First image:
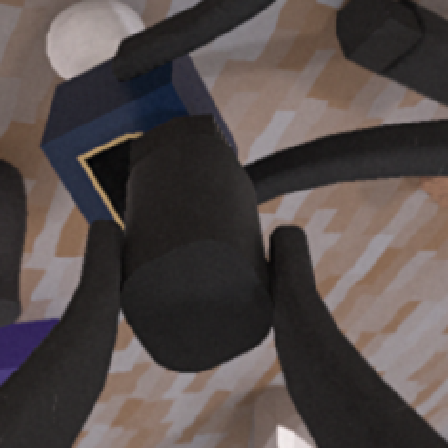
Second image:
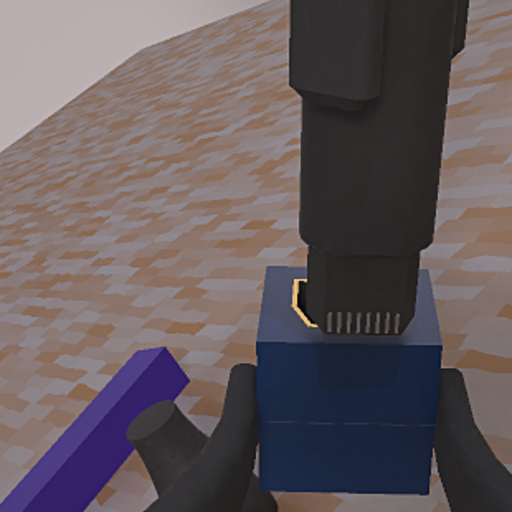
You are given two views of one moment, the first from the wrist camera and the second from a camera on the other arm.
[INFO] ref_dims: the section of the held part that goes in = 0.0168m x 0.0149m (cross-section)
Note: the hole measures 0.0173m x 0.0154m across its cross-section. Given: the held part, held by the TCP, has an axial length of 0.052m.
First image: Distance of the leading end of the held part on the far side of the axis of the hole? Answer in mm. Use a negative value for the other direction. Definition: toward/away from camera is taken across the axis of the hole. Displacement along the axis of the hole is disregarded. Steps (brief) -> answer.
The first image: tip at [190, 158], hole at [142, 179]
The second image: tip at [360, 310], hole at [348, 302]
Let g be the gap along the axis, d the offset away from the first image's camera, and s the offset to the right in the first image
s ≈ 8.5 mm
In the first image it looks -4.5 mm out along the axis: 0.45 g + 0.89 d - 0.04 s = -4.5
In the second image it looks -1.2 mm out along the axis: 0.89 g + 0.22 d - 0.41 s = -1.2
Solving: g = 4.3 mm, d = -6.8 mm
Answer: -6.8

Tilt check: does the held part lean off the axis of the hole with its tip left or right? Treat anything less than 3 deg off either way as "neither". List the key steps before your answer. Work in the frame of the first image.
Tip at [190, 158]
50 mm back along its center line: [197, 302]
If it were straight, that would be at [189, 311]
The difference has a component of 7.4 px right
At about 7.08 px/mm, that's 7.4 / 7.08 = 1.0 mm
Its tail end leans asin(1.0 / 50) = 1° that way, so its tip points left
Answer: neither

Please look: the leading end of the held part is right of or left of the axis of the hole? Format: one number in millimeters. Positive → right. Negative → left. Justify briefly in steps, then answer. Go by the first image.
Tip at [190, 158], hole at [142, 179]
Gap along the axis ≈ 4.3 mm
Pushed straight in, it lands at [190, 148]
Its miss has a component of 46.2 px right
Scale that way ≈ 5.42 px/mm
Offset = 46.2 / 5.42 = 8.5 mm
Answer: 8.5

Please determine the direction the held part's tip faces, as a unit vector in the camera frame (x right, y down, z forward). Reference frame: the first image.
[0.01, -0.47, 0.88]

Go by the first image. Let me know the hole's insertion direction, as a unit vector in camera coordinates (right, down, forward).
[0.03, -0.49, 0.87]

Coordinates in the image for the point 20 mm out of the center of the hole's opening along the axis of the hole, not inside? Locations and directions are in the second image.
[352, 190]

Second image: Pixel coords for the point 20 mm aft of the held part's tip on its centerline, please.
[367, 191]

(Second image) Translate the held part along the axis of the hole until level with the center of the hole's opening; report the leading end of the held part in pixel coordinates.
[359, 334]

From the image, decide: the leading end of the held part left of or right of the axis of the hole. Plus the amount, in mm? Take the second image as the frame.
2.0 mm right
